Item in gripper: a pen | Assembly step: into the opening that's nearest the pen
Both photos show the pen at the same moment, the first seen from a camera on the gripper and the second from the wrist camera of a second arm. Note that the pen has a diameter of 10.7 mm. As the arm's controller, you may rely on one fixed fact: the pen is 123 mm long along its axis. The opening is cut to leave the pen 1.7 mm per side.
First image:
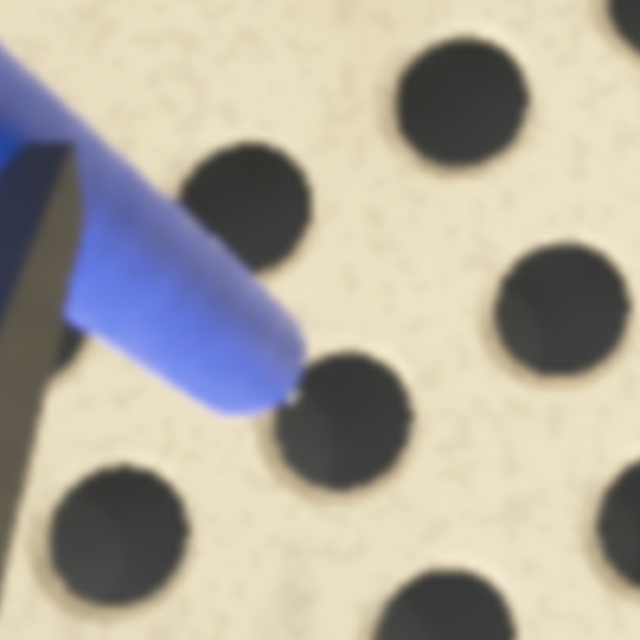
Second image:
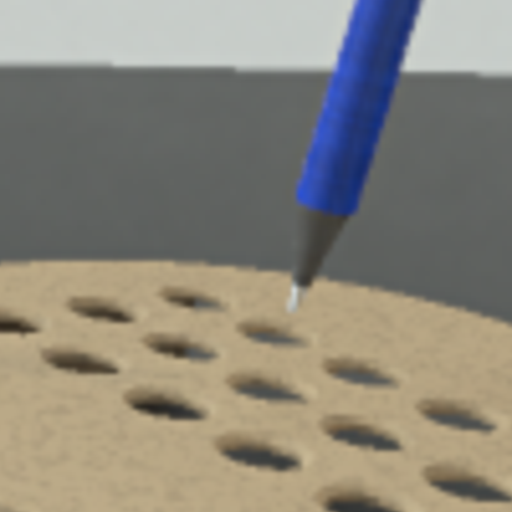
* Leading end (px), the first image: [291, 392]
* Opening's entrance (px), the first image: [339, 419]
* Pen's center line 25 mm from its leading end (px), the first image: [228, 343]
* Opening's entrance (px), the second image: [271, 386]
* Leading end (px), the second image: [292, 311]
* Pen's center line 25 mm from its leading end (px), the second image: [334, 175]
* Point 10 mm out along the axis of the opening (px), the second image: [280, 332]
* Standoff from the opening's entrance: 13.6 mm
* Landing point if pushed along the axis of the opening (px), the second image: [280, 384]
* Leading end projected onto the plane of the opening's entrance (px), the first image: [326, 398]
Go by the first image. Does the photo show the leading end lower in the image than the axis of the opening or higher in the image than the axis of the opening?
Higher
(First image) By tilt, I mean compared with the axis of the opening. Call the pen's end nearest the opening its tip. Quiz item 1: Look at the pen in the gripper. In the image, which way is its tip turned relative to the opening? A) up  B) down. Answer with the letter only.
B
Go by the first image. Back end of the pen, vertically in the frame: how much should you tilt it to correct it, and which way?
7.3°, down
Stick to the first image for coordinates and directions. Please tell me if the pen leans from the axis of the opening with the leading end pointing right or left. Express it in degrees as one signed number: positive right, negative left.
-1.7
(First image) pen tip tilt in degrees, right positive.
-1.7
